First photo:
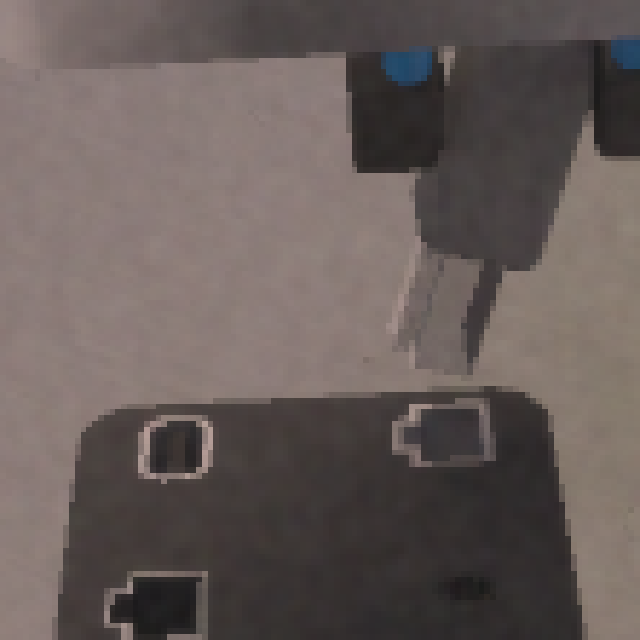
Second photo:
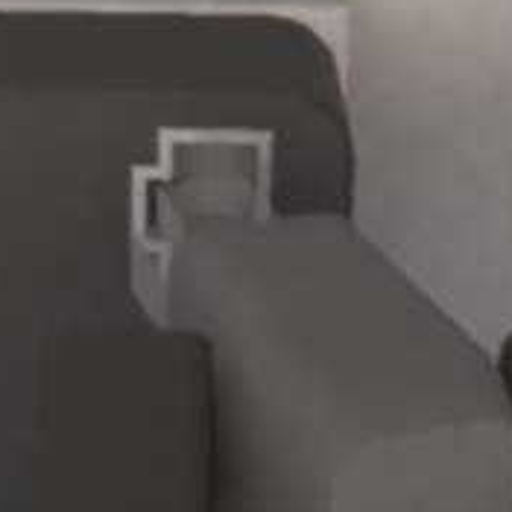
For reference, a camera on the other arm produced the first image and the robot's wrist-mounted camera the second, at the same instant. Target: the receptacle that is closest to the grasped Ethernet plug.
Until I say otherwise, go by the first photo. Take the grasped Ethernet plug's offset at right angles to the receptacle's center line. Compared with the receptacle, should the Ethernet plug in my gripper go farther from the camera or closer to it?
It should go closer to the camera.
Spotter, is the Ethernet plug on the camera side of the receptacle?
No
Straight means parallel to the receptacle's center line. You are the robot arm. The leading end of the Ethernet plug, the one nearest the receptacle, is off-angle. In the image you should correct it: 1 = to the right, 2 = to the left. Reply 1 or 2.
1
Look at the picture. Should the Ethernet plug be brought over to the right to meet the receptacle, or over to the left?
right
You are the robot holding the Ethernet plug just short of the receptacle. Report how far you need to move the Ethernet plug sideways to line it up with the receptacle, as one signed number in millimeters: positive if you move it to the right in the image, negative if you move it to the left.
+0.9 mm
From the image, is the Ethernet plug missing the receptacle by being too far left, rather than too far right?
Yes
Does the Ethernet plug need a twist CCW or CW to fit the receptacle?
It needs a 2° twist CW.
